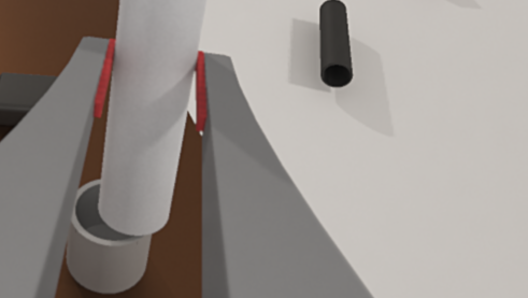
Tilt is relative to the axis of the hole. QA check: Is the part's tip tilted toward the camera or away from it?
The tip is tilted 5.4° toward the camera.
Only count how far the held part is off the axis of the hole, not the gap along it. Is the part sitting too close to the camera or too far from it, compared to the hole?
Too close
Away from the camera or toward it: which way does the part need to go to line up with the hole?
away
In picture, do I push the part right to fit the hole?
No
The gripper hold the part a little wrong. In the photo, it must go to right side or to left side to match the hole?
Left side
